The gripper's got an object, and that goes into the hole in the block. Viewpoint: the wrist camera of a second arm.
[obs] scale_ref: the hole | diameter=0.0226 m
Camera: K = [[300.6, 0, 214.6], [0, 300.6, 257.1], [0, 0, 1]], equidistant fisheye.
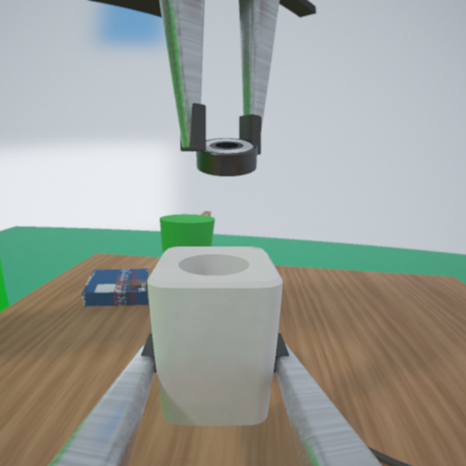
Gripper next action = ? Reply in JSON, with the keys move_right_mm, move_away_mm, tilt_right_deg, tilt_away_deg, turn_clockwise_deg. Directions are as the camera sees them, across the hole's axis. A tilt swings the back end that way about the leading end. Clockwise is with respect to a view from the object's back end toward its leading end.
{"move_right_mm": -4.2, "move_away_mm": -20.9, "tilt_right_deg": 0, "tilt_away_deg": 21, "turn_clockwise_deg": 0}
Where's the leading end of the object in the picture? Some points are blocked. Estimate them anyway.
(226, 165)
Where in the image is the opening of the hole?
(213, 263)
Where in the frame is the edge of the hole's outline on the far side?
(214, 254)
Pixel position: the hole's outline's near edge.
(212, 275)
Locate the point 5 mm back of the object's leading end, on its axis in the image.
(226, 152)
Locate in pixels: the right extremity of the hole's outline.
(249, 263)
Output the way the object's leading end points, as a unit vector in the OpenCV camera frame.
[0.01, 0.80, 0.60]
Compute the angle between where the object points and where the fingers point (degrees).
21
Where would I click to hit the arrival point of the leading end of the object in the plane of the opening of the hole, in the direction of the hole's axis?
(226, 247)
